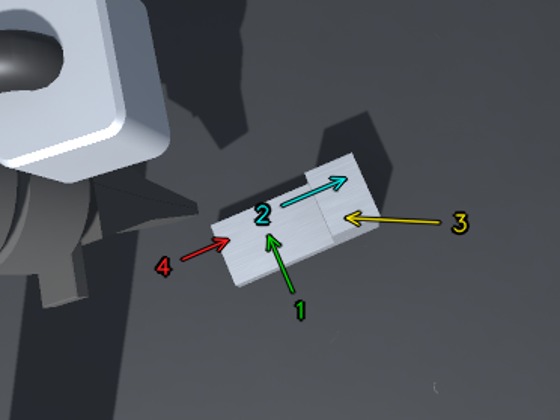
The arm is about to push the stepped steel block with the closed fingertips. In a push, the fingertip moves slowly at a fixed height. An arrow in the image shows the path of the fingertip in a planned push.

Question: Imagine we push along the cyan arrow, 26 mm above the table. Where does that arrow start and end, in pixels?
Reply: From (282, 205) to (344, 179)

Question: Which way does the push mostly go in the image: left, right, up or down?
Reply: right

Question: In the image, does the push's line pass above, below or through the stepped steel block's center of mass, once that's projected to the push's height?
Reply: Above it

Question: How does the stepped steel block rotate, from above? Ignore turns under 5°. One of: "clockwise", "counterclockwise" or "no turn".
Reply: clockwise
